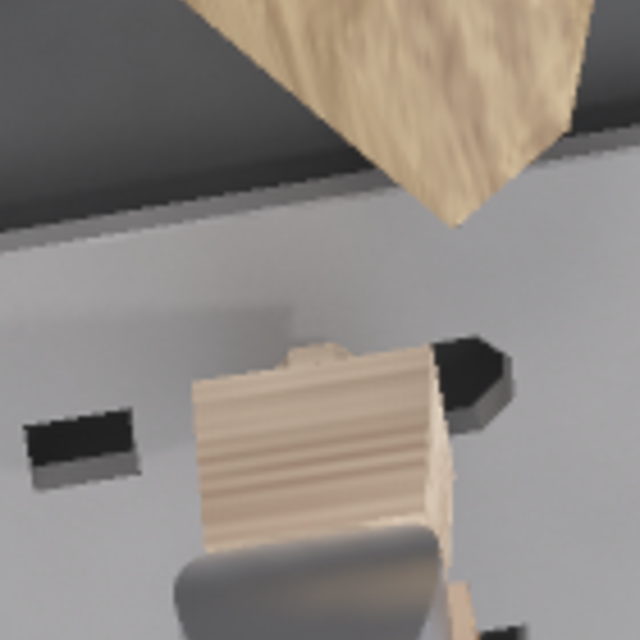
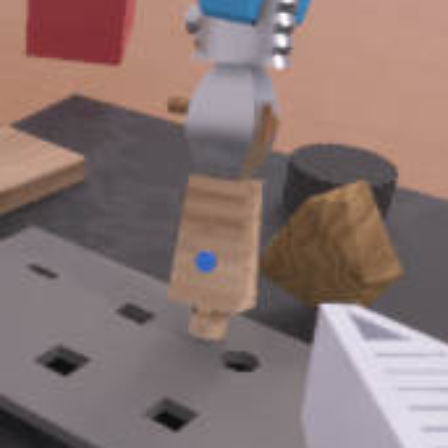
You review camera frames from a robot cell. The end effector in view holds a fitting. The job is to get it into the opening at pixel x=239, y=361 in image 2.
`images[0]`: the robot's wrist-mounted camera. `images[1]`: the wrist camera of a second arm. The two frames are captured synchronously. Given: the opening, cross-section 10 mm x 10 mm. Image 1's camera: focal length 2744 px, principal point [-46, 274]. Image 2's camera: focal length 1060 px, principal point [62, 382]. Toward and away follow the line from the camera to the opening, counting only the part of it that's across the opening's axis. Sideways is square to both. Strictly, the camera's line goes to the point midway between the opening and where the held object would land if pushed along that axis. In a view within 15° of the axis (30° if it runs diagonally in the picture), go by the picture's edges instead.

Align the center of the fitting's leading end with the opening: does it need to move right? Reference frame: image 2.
yes
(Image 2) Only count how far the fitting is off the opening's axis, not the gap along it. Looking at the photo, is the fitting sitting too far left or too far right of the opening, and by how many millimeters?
Too far left, 9.6 mm
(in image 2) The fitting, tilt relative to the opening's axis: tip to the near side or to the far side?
near side
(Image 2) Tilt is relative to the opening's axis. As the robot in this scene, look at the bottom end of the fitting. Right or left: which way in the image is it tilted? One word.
right
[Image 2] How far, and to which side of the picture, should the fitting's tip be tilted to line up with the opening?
3.0° to the left
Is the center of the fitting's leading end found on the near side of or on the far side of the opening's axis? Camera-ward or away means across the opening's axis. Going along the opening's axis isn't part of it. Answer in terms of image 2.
far side
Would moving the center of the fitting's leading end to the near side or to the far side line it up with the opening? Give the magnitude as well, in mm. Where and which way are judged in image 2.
7.9 mm to the near side
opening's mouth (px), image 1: [457, 387]
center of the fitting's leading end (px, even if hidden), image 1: [322, 391]
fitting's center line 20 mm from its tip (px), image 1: [323, 477]
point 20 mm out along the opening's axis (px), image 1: [515, 515]
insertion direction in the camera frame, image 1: [-0.08, -0.49, 0.87]
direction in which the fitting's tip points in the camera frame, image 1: [0.12, -0.30, 0.94]
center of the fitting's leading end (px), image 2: [207, 334]
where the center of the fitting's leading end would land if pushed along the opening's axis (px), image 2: [206, 339]
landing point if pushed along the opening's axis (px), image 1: [319, 383]
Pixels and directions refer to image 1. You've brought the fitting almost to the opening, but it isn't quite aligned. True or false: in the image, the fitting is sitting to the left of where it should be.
True
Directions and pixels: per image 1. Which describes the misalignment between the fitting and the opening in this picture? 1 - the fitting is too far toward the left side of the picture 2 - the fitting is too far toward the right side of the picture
1
